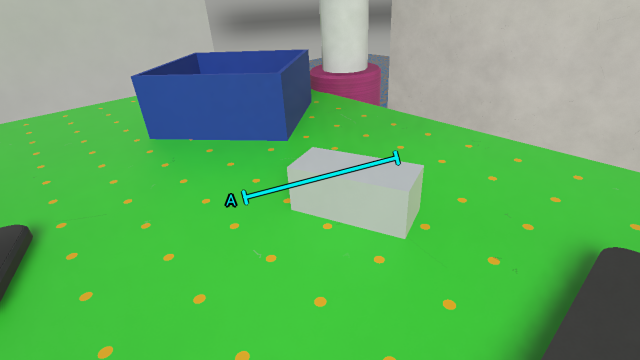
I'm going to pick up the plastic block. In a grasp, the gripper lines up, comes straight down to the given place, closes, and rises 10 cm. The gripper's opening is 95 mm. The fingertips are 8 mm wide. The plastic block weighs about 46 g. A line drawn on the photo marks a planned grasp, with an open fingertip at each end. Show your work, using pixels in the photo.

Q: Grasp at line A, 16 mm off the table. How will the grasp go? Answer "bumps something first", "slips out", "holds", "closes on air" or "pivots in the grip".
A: Open fingertips: (245, 197) and (396, 157)
Way in: clear.
The fingers overlap it by 11 mm from their tips.
Width at the pads: 39 mm
Once gripped, the pads press on it about 10° from head-on.
Weight: about 46 g
Center of mass: (354, 188), 21 mm horizontally from the middle of where it's gripped
The pads can hold that.
Answer: holds
